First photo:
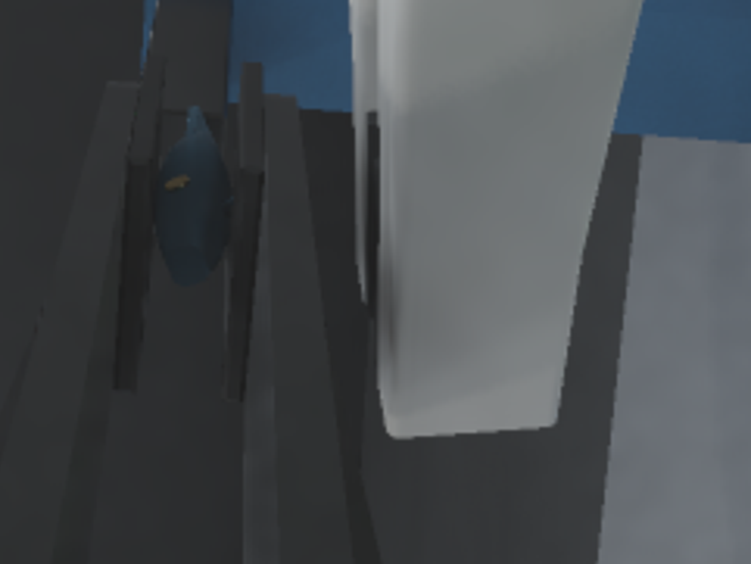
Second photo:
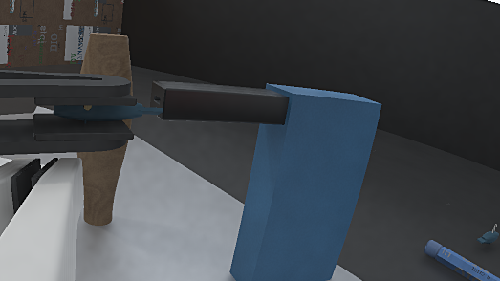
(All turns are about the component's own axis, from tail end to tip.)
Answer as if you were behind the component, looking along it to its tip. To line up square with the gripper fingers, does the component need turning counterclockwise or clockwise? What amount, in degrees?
25 degrees clockwise
